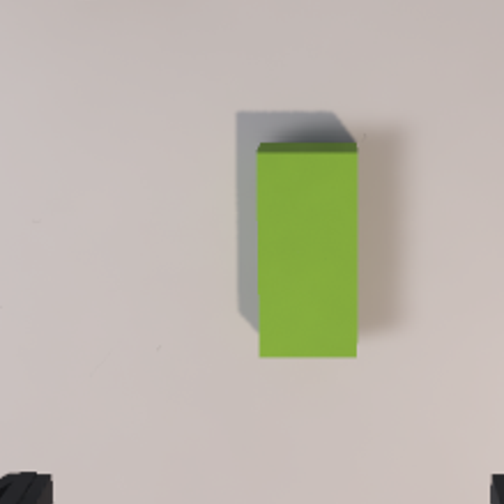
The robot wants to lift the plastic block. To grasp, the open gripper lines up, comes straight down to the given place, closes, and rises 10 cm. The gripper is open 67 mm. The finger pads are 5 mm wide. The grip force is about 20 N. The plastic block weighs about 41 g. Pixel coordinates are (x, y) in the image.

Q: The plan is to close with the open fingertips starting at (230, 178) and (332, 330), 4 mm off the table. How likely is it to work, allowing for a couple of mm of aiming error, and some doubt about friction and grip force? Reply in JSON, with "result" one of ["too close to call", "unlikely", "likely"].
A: {"result": "unlikely"}
